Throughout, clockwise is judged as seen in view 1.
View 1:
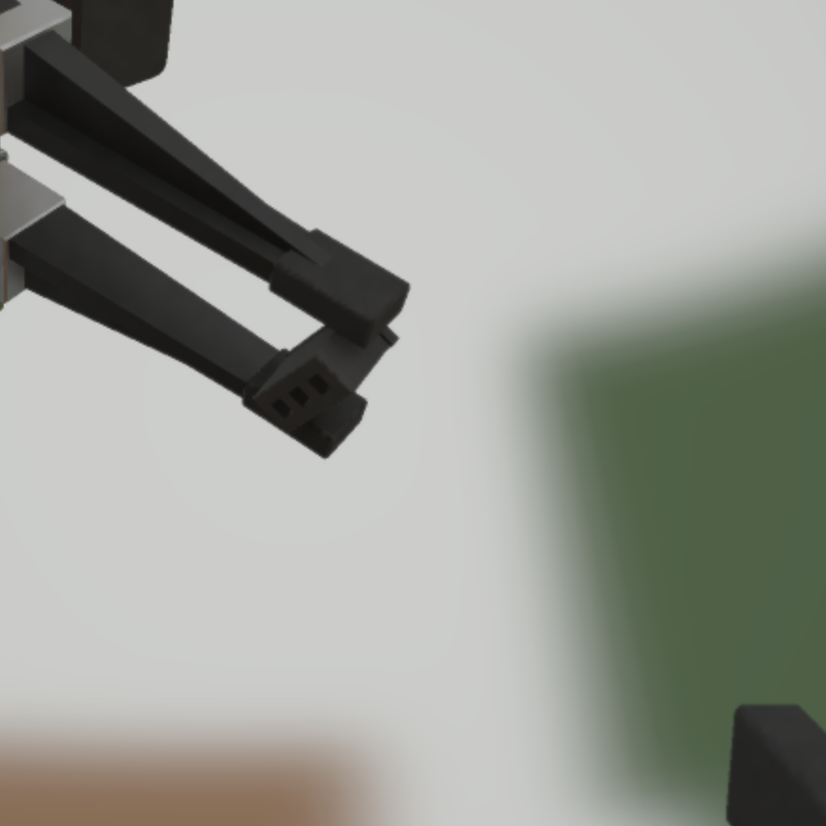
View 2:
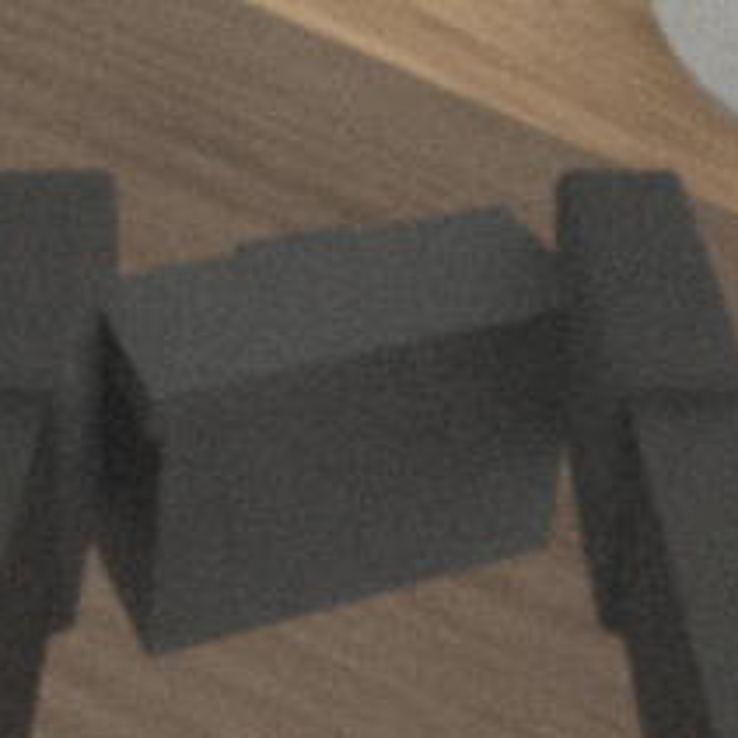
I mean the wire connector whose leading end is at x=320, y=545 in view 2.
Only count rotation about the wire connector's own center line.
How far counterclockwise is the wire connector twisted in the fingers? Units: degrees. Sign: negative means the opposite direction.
-25
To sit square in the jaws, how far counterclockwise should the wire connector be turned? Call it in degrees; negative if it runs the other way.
25
